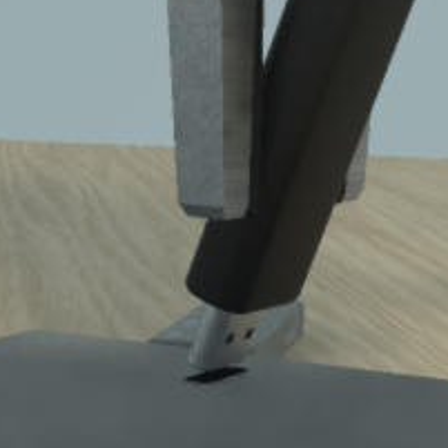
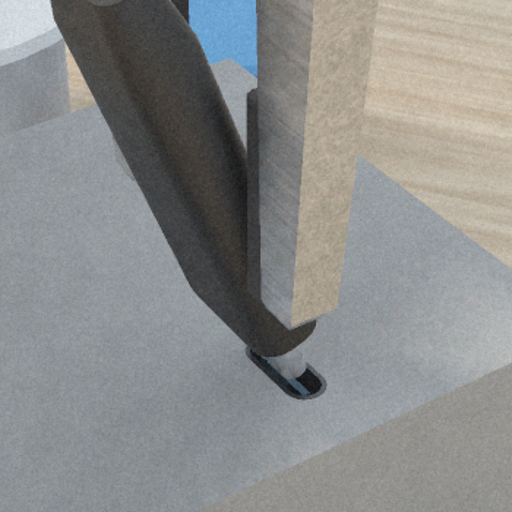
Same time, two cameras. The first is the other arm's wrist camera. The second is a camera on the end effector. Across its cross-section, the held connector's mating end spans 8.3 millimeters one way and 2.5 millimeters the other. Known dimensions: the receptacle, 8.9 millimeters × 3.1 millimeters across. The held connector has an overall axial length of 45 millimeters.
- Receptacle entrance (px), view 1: [217, 375]
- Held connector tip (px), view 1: [216, 361]
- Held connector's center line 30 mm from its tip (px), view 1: [331, 56]
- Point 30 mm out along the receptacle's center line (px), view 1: [222, 43]
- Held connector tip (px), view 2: [276, 351]
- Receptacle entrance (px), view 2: [285, 367]
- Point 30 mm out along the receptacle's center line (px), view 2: [289, 75]
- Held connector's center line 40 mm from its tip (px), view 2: [119, 18]
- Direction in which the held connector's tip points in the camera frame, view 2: [0.31, 0.58, 0.76]
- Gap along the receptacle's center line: 1.4 mm
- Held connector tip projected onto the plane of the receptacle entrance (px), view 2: [275, 363]
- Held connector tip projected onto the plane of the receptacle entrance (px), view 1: [216, 377]

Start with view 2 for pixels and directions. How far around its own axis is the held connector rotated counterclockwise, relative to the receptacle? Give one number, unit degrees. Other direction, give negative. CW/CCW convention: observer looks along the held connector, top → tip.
-2

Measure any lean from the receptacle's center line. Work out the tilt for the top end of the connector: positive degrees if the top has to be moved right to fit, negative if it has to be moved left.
+17°

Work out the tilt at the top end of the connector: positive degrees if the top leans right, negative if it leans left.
-17°

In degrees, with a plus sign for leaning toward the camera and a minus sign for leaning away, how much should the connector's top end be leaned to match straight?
-12°

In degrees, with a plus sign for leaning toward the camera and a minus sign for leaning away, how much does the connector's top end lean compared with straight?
+12°

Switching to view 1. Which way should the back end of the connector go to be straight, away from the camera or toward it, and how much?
Away from the camera, 10 degrees.

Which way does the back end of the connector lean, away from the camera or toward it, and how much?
Toward the camera, 10 degrees.
